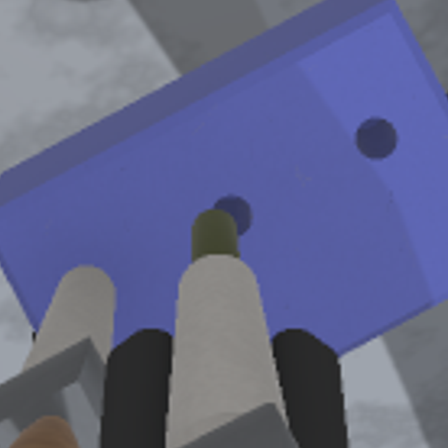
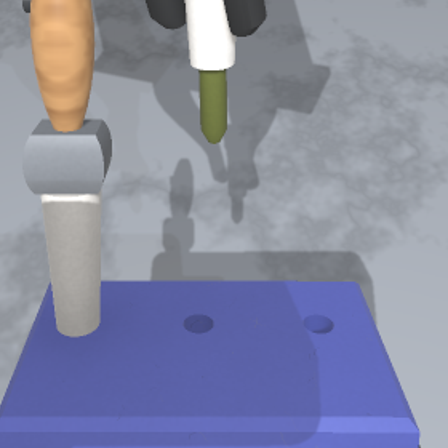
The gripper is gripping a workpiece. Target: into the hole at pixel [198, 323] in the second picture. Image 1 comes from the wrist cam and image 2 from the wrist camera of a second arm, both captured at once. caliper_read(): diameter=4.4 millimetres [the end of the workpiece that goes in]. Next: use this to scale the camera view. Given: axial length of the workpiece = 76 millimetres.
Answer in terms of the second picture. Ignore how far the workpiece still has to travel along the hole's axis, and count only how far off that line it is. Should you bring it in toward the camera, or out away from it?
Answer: In toward the camera
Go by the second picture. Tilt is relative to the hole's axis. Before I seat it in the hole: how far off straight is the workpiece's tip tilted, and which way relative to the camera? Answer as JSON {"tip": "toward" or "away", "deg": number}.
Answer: {"tip": "away", "deg": 7}
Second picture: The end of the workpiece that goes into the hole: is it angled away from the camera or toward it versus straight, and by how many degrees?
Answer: Away from the camera, 7°
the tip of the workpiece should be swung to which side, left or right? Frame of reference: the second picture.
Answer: left
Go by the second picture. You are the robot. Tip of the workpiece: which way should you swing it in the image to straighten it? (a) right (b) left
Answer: b
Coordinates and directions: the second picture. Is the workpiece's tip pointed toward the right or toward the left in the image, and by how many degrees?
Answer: Toward the right, 2°
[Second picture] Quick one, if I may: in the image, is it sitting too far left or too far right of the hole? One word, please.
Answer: right
